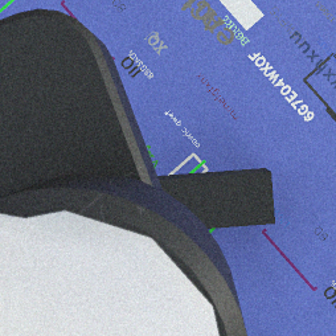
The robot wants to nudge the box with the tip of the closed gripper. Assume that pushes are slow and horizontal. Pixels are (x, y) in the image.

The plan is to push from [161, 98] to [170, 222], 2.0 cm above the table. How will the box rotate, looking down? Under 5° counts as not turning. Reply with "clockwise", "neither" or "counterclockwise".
counterclockwise
